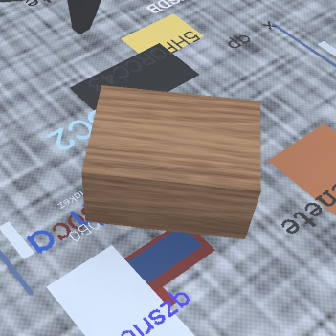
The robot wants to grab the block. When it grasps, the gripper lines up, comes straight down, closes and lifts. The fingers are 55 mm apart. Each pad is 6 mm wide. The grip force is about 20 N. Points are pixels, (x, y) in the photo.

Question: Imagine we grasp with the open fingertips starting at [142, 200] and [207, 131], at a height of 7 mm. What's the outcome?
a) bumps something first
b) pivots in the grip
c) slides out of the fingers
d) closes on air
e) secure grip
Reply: a
